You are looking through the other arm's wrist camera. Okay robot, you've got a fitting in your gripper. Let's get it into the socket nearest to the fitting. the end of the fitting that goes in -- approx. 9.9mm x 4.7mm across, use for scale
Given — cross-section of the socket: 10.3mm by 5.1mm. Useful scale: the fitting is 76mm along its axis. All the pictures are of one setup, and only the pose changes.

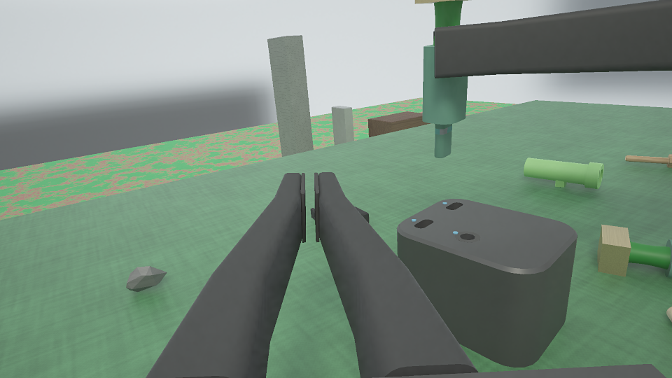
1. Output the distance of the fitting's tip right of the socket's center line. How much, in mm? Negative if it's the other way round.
-5.9
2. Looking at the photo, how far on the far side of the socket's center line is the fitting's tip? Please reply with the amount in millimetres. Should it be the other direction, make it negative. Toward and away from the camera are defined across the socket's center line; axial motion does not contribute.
+1.4
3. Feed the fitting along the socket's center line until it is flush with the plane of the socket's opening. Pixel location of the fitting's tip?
(441, 204)
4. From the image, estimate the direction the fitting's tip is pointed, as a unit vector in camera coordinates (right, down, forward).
[0.07, 0.92, 0.39]
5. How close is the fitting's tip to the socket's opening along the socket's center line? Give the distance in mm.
24.9 mm

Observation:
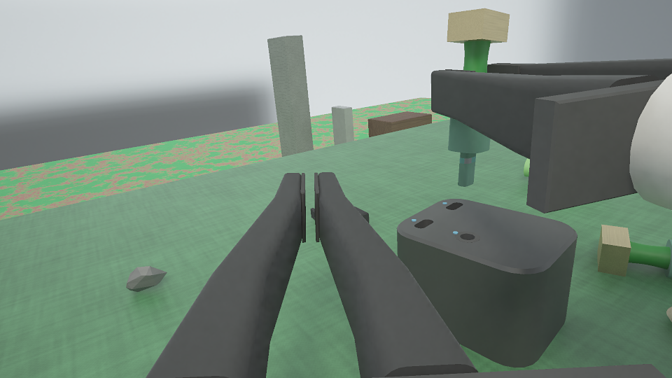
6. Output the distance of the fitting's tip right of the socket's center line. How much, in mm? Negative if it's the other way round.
+4.8
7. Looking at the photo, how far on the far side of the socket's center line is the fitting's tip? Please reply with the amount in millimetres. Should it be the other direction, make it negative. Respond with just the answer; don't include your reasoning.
+6.7
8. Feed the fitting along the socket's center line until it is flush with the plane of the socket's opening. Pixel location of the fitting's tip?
(465, 201)
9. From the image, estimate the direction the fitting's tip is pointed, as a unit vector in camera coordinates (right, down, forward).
[0.01, 0.96, 0.27]
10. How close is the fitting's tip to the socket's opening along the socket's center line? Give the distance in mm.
8.8 mm

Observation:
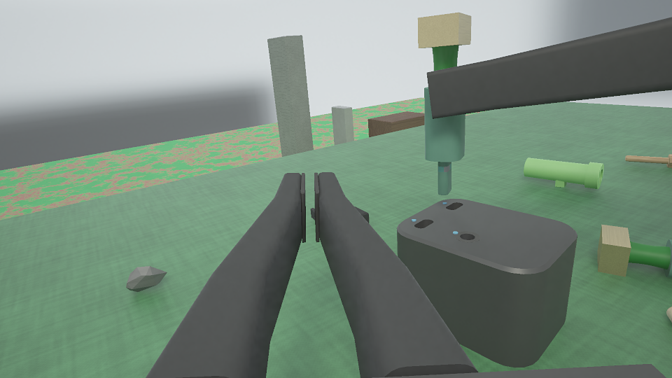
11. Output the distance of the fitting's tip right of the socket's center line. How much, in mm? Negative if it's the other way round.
-4.6
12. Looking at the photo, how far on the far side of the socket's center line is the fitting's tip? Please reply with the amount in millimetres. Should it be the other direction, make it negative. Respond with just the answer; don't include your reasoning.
-2.3
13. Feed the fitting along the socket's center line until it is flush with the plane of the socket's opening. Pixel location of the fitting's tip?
(444, 207)
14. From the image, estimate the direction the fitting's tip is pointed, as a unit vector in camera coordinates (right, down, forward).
[0.08, 0.95, 0.30]
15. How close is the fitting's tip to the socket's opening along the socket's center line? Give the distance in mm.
7.9 mm

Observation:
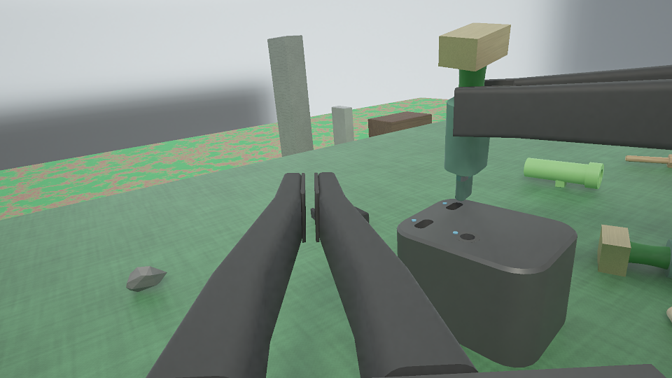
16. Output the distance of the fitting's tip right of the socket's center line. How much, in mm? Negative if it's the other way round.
+3.9
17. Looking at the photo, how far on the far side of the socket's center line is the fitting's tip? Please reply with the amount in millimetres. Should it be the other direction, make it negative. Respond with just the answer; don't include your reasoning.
+4.8
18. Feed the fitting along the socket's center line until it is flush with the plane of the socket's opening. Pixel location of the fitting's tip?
(463, 202)
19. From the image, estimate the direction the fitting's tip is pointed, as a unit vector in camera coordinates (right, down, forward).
[0.11, 0.84, 0.53]
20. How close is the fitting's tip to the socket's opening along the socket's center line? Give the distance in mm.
3.5 mm

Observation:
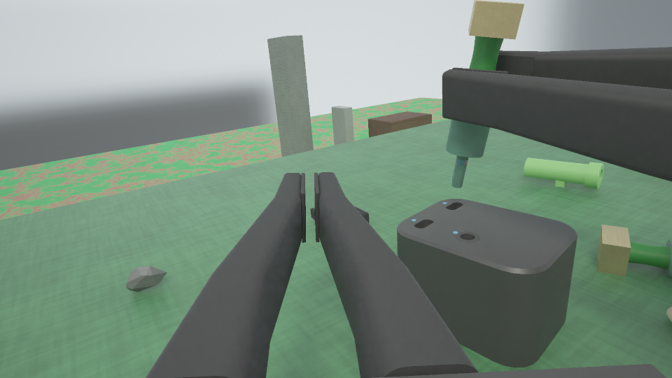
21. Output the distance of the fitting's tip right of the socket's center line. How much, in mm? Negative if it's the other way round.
+0.7
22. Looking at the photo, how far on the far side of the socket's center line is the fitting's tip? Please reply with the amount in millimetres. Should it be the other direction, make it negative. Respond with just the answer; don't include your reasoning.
-2.1
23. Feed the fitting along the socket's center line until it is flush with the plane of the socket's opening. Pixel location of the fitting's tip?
(455, 207)
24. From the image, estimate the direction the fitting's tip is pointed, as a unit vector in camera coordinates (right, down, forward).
[-0.06, 0.88, 0.46]
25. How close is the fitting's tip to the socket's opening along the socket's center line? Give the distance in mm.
12.2 mm

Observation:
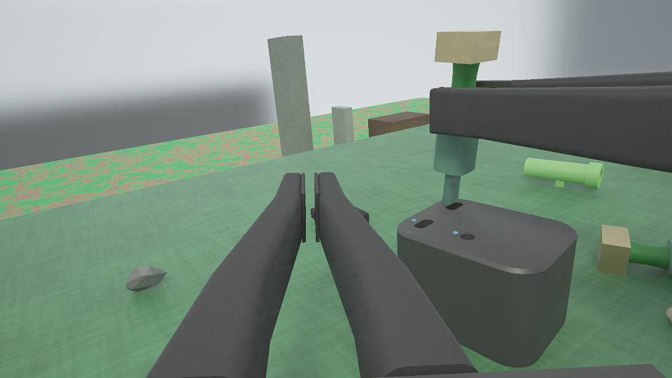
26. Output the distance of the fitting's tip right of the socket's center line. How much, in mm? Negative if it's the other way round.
-2.1
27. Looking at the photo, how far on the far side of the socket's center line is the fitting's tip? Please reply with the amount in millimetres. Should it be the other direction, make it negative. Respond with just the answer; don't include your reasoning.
+1.3
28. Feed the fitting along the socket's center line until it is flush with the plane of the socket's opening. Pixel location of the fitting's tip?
(449, 204)
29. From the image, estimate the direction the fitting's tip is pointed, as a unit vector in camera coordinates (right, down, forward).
[0.01, 0.92, 0.39]
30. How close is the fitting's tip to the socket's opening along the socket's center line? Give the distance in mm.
1.8 mm

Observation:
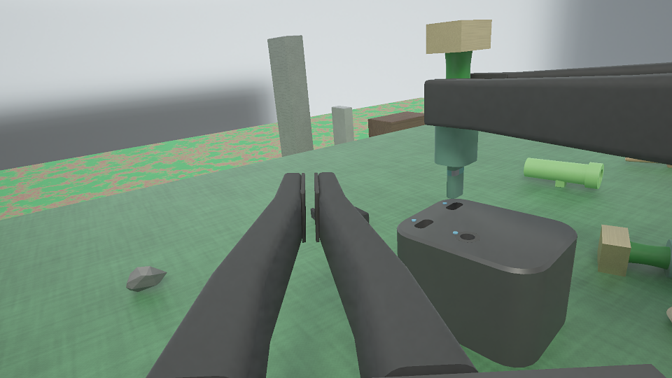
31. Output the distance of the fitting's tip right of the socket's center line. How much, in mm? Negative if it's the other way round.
0.0
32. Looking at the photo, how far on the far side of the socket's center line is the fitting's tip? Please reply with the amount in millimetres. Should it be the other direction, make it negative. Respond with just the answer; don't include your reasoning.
0.0
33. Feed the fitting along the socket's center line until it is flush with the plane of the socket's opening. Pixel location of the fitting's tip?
(454, 206)
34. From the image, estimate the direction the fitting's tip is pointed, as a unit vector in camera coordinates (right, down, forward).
[0.08, 0.94, 0.33]
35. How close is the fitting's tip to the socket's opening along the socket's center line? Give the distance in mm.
5.5 mm

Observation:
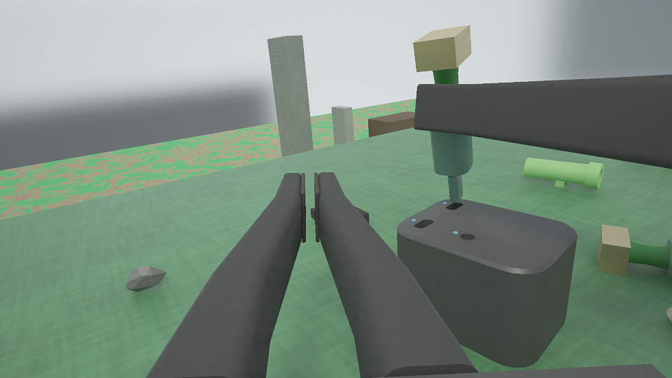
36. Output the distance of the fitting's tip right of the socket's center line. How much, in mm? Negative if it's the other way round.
+0.8
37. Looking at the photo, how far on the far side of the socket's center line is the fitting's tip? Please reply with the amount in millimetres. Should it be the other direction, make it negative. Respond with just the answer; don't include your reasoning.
+3.7
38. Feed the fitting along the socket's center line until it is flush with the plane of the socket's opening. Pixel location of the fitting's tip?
(456, 203)
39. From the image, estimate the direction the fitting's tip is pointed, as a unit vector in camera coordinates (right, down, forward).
[0.21, 0.87, 0.44]
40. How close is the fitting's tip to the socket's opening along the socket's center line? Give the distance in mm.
2.8 mm
